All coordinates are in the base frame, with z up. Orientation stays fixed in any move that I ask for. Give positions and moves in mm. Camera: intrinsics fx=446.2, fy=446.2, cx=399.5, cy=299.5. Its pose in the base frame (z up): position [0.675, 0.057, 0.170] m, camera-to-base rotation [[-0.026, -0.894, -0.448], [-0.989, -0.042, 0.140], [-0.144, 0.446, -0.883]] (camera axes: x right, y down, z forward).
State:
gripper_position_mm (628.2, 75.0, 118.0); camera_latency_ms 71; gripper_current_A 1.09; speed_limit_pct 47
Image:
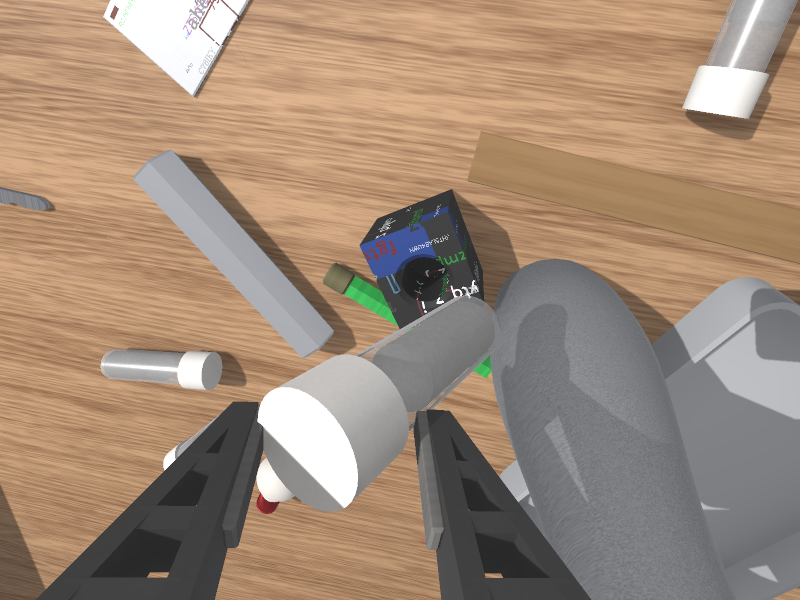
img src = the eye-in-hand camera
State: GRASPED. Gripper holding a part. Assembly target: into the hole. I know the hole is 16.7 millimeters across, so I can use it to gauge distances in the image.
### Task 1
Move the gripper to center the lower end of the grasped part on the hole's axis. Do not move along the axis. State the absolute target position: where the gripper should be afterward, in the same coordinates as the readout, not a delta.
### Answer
(617.0, 90.4, 118.0)

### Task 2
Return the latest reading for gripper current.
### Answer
1.09 A

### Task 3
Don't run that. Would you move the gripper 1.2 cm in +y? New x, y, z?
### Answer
(628.2, 87.0, 118.0)
